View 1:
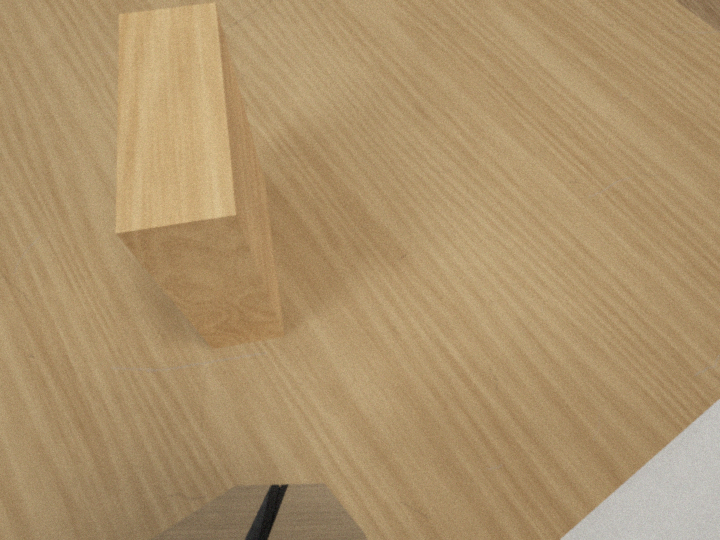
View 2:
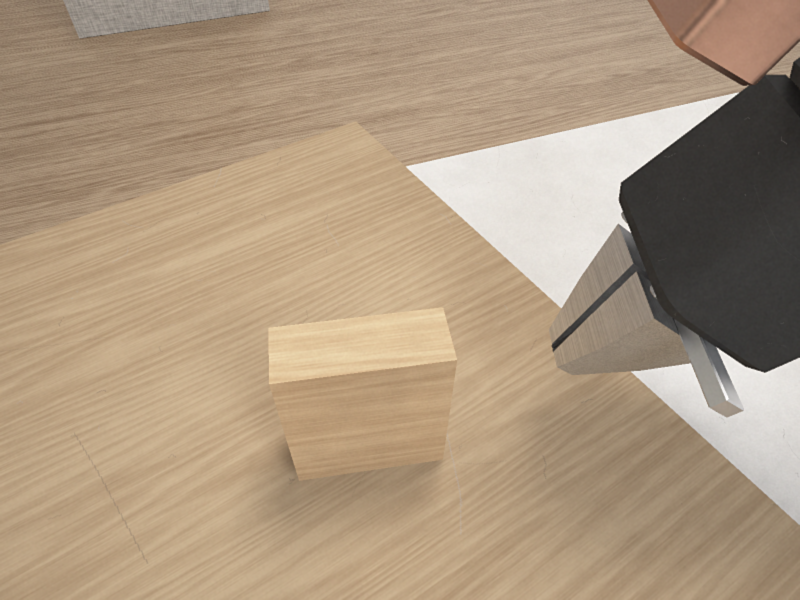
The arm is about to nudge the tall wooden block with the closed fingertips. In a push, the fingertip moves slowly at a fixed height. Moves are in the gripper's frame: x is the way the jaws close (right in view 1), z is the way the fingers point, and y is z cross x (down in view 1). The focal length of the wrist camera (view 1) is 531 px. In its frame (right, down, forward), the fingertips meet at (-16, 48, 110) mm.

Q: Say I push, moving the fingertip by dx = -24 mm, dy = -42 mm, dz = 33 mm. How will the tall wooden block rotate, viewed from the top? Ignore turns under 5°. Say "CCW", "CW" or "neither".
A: CW

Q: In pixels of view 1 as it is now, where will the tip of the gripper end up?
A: (193, 271)

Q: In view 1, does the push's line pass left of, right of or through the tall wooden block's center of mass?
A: Left of it
